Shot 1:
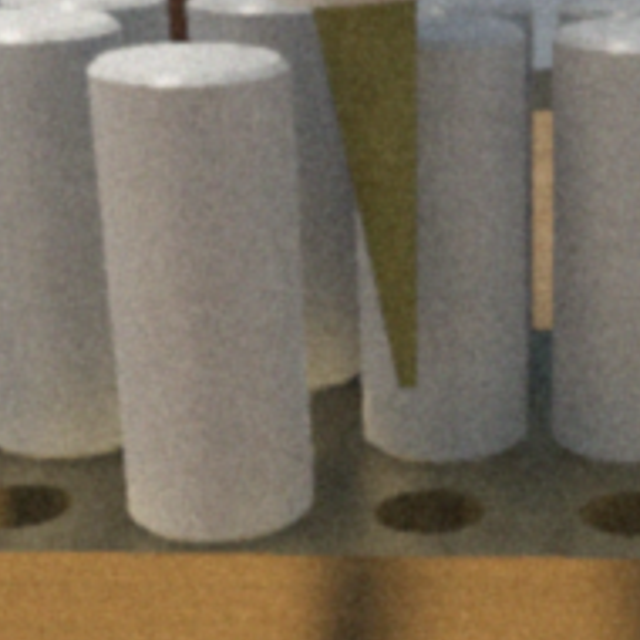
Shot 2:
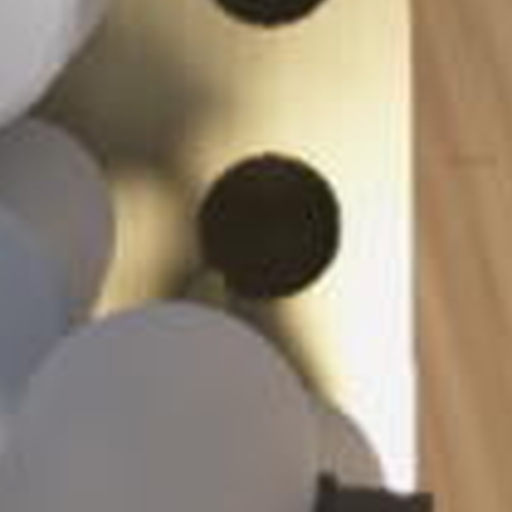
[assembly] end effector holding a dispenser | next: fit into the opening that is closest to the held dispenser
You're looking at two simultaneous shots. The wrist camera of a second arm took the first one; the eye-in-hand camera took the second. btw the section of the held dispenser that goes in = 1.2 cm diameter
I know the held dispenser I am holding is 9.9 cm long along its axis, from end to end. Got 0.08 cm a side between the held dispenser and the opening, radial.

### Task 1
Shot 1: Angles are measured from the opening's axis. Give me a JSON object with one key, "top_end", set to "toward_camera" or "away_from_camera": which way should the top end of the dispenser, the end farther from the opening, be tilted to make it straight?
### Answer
{"top_end": "toward_camera"}
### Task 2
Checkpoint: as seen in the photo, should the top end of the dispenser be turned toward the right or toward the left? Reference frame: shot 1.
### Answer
right
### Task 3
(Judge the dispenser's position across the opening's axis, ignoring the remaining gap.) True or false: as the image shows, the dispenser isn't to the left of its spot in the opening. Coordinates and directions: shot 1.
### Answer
False
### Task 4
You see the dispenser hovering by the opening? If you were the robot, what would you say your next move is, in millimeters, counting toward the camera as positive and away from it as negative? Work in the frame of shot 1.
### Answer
+5.5 mm
